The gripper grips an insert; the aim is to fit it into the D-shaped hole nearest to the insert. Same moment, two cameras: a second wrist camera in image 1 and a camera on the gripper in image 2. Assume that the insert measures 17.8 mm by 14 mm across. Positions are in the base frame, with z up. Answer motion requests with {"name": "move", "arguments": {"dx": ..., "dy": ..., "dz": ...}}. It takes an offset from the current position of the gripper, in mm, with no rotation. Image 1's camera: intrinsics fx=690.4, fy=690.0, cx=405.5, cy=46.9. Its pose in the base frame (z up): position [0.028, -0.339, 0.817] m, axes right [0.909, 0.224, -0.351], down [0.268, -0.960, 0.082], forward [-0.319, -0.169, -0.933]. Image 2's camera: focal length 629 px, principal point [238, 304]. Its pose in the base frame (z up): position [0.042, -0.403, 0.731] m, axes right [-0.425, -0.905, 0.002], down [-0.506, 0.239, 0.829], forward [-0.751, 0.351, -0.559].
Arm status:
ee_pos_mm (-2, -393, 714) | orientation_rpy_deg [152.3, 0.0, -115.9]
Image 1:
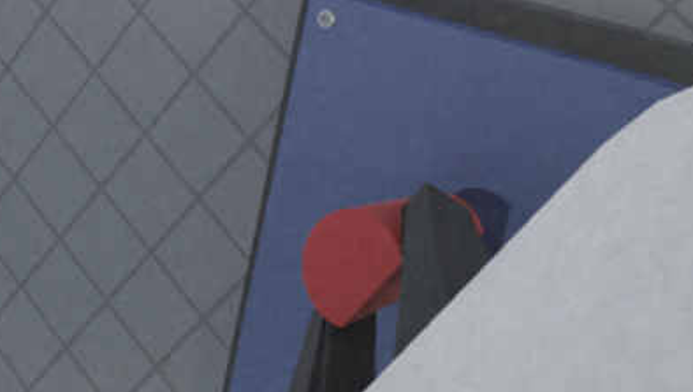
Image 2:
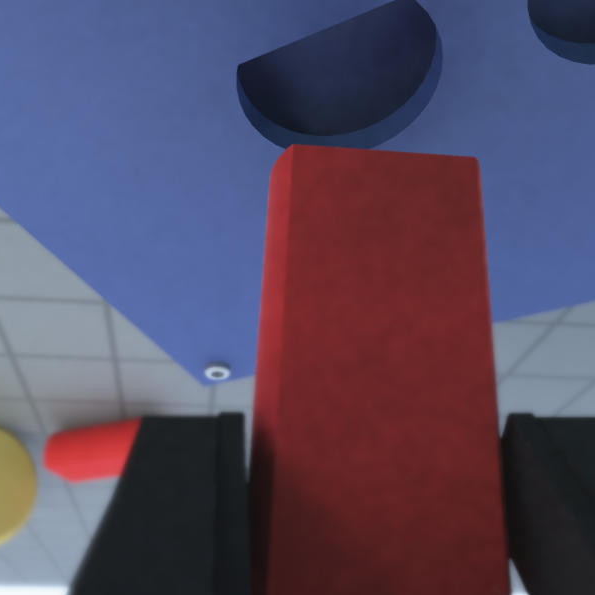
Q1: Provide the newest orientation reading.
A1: [152.3, 0.0, -115.9]

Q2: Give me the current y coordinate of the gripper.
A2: -393

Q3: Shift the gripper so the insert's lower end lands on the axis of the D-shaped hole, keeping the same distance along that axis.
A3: {"name": "move", "arguments": {"dx": 5, "dy": 1, "dz": 0}}
